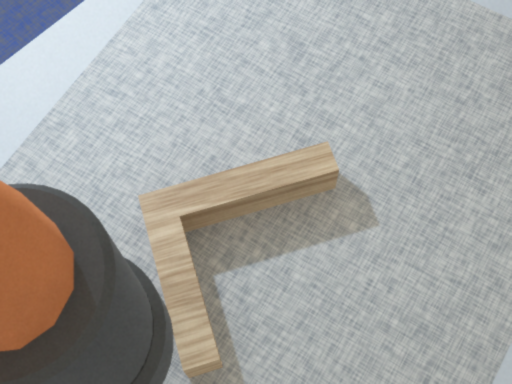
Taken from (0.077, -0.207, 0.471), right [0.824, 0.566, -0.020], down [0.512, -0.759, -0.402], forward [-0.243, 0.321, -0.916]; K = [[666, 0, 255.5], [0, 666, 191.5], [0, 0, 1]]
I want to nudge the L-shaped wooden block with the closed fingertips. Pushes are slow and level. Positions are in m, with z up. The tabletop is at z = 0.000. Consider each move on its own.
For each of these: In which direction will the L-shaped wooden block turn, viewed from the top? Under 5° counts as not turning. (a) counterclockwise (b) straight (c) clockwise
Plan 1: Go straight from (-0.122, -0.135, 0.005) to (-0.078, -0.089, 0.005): c
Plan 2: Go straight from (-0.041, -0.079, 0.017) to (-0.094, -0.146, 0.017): b
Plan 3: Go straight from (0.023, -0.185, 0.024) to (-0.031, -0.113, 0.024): b
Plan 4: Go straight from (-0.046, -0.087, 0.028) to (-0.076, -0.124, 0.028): b
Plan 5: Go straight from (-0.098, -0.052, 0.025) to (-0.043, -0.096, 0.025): b
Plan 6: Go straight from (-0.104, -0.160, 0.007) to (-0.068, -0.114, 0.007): b
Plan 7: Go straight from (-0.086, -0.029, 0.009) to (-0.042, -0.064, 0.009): c
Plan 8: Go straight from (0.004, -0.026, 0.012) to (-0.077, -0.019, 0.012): a
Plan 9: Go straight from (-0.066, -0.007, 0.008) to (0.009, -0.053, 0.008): c
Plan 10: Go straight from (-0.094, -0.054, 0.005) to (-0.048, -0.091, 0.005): b
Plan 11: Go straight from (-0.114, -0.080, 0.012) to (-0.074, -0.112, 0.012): a
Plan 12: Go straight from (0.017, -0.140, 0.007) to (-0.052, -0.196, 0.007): c
